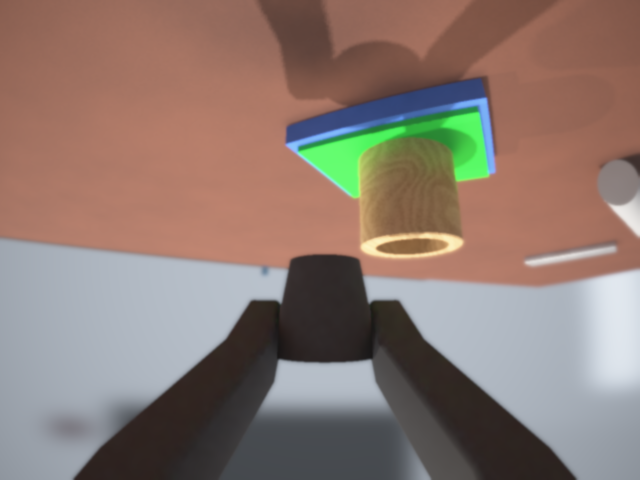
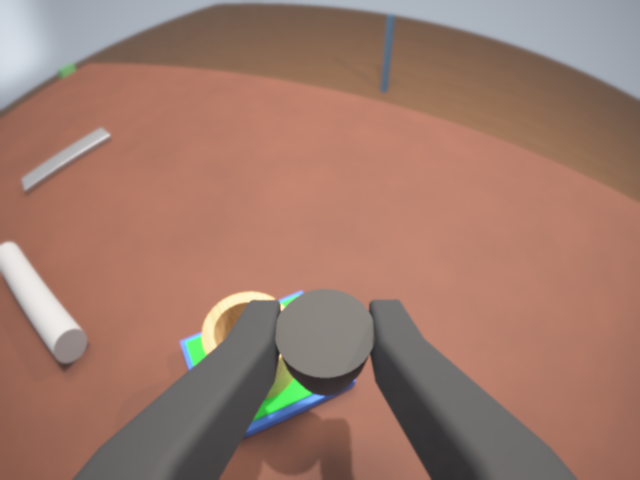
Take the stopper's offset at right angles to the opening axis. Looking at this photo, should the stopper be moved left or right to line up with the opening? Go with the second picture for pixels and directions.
It should be moved left.

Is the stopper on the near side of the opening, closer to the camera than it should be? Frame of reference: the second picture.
Yes

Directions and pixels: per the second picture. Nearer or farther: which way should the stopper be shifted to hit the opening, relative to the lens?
Farther
